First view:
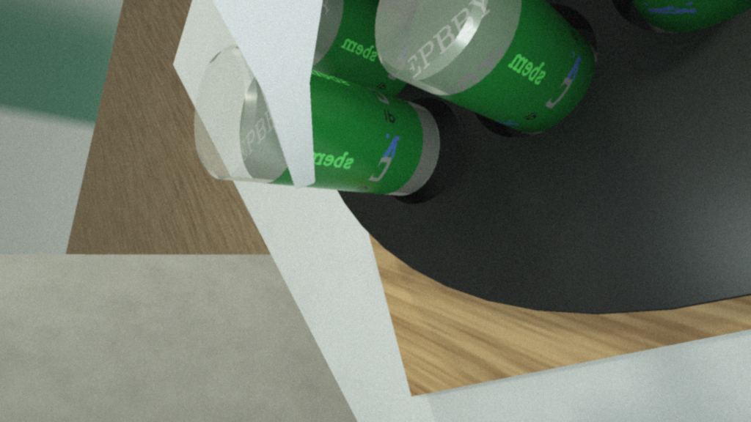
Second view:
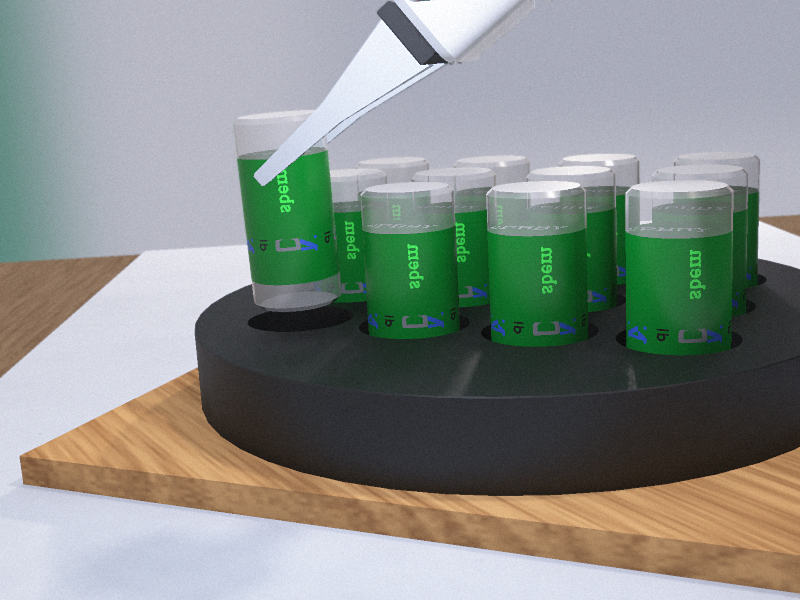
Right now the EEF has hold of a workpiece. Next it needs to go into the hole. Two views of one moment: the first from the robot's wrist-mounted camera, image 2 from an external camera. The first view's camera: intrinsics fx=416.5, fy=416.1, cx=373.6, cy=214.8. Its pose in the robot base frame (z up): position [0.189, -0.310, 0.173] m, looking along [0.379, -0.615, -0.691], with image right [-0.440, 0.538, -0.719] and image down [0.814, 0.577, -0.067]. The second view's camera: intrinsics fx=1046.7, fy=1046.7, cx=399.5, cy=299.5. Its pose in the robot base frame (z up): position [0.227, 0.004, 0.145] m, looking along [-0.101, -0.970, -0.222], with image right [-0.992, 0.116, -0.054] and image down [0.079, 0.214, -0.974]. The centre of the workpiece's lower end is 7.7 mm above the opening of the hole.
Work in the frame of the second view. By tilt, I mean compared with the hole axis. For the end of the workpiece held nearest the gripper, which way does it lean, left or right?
left

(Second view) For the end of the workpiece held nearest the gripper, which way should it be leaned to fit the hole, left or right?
right

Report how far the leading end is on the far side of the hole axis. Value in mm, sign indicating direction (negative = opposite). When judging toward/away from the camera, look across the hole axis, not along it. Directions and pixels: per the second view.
-1.7

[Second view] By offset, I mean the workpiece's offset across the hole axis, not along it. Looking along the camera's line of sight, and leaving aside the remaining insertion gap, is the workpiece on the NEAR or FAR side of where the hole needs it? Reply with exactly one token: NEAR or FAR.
NEAR

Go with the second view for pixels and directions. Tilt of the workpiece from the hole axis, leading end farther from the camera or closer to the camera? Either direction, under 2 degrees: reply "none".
none

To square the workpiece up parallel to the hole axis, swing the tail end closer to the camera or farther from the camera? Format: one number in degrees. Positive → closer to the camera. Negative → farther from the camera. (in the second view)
-1.4

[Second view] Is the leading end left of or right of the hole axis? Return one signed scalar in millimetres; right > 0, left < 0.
-0.3

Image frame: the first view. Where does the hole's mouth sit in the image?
(416, 151)

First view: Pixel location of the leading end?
(406, 150)

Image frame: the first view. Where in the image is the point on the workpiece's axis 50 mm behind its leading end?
(299, 128)

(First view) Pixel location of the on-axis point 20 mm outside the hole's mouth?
(382, 141)

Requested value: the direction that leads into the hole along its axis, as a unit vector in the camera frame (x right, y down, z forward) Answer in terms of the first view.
[0.72, 0.07, 0.69]

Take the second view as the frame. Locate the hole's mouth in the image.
(300, 318)

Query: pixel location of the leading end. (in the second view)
(298, 301)

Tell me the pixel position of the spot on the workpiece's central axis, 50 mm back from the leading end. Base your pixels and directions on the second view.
(285, 180)

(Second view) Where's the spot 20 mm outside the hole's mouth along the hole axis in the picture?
(296, 271)

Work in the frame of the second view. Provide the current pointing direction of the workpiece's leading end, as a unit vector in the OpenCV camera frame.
[0.08, 0.97, 0.25]

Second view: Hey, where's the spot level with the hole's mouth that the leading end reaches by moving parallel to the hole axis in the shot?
(299, 319)

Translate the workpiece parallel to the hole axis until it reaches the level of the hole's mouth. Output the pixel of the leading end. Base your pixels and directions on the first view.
(418, 153)
